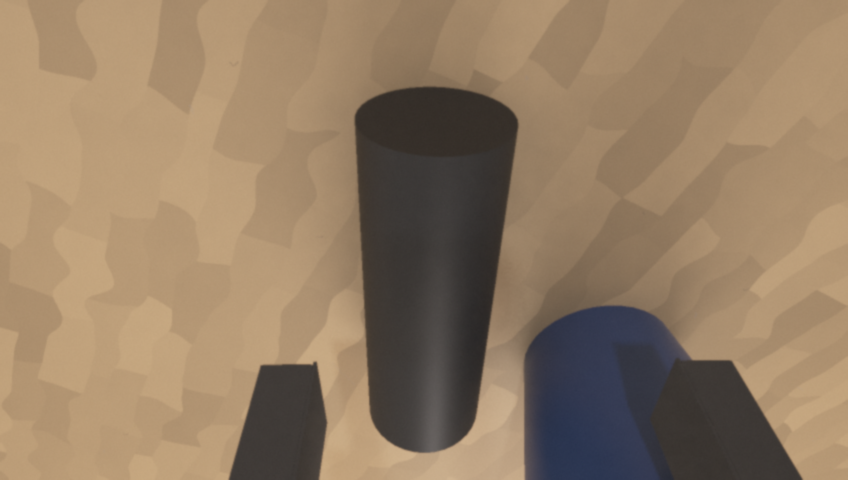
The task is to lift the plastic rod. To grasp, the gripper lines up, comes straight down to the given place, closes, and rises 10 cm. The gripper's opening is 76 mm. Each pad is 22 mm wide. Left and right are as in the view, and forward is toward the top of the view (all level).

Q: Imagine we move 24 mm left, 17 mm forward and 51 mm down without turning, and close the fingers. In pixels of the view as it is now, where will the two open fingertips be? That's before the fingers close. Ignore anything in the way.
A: [254, 203] and [527, 201]

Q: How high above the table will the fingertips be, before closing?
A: 6 mm

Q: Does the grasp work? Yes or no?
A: Yes
